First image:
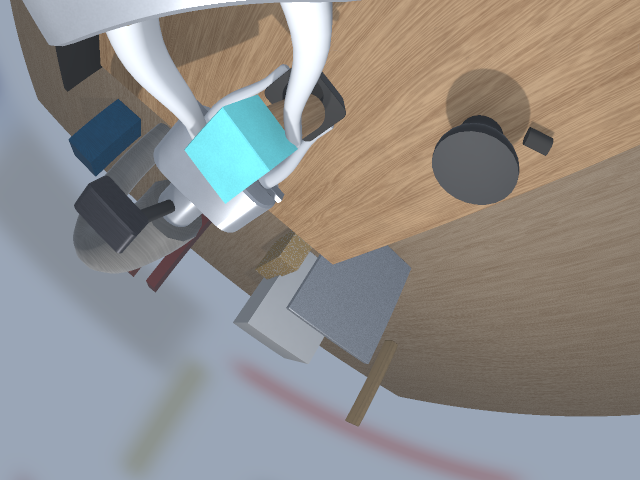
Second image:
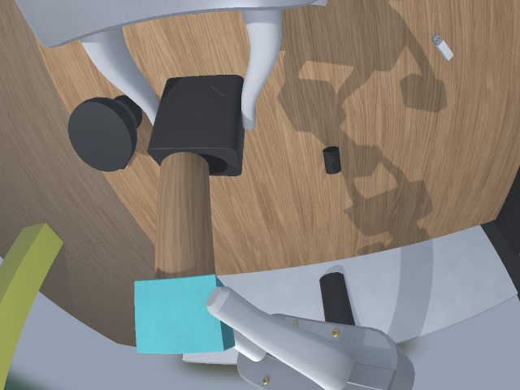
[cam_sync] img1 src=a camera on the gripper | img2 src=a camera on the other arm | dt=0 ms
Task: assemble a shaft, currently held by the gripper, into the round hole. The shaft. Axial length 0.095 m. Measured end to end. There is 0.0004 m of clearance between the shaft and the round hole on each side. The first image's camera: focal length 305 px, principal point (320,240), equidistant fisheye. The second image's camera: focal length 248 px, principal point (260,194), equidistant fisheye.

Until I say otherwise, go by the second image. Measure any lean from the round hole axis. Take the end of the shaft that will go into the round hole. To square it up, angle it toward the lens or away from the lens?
Toward the lens
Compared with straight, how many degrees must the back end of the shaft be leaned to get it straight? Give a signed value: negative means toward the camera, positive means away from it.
+17.5°
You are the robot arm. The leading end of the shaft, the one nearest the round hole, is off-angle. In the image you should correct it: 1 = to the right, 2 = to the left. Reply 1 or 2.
1
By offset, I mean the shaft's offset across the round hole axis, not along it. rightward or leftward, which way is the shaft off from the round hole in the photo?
leftward
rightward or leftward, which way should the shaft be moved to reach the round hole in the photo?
rightward
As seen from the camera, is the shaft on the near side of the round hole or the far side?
near
